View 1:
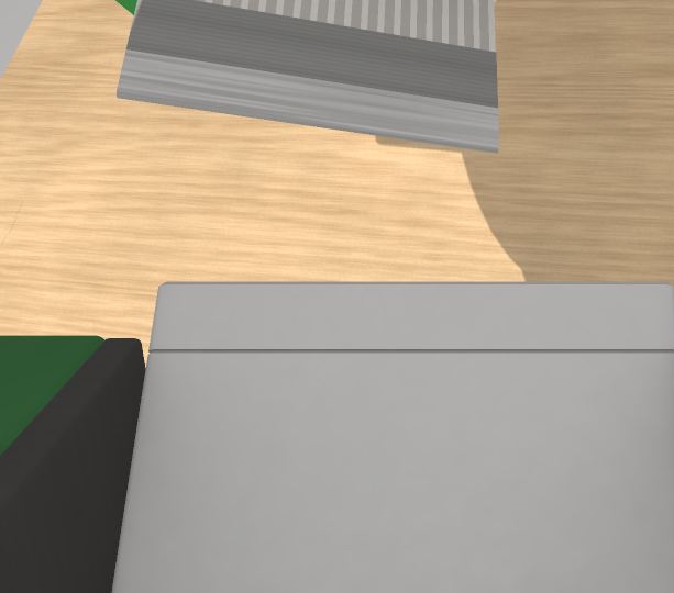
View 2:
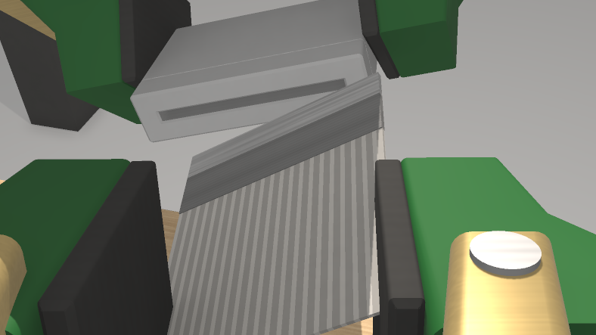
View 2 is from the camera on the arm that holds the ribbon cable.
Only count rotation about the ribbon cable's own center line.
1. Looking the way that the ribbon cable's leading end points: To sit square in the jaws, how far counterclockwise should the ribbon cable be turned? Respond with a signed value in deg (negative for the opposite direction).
-29
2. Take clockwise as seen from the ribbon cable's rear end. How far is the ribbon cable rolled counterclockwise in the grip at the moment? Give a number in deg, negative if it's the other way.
+29
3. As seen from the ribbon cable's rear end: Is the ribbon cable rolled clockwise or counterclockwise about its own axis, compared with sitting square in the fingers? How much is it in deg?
29 deg counterclockwise
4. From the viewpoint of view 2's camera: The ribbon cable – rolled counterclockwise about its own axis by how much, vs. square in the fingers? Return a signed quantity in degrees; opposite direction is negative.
+29
